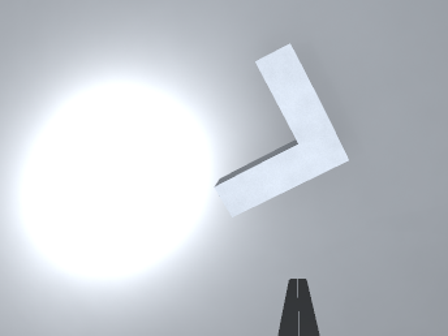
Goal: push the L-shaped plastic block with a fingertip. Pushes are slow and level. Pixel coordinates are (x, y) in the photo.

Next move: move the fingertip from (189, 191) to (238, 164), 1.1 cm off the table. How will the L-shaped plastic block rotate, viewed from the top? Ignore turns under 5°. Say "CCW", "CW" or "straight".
straight
